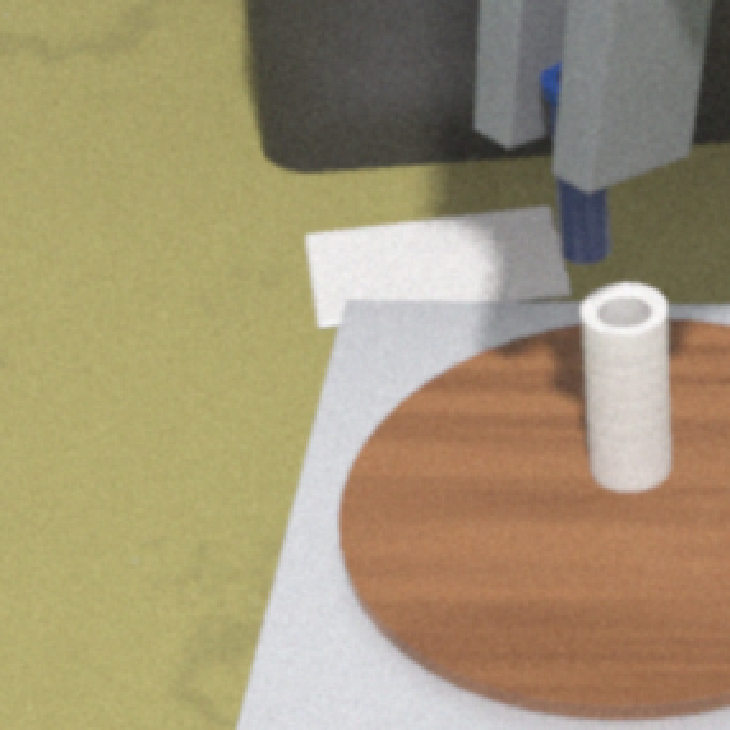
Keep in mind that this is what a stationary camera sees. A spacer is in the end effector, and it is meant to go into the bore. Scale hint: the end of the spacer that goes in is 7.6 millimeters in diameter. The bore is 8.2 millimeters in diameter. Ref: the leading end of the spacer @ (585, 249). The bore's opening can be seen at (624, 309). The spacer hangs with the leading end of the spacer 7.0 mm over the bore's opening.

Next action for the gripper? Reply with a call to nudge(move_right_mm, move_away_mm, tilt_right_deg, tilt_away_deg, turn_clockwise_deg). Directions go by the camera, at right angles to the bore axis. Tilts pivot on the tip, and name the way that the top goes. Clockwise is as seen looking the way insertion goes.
nudge(5.3, -5.9, 0, 0, 0)
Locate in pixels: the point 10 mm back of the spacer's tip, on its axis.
(582, 194)
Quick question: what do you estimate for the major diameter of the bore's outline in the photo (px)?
56
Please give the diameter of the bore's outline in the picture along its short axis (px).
33
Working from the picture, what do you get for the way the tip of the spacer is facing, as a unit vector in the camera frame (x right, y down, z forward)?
[-0.03, 0.82, 0.57]
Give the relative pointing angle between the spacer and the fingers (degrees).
9.5
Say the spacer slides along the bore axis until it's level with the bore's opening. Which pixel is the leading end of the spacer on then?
(587, 286)
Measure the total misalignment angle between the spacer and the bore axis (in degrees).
0.3
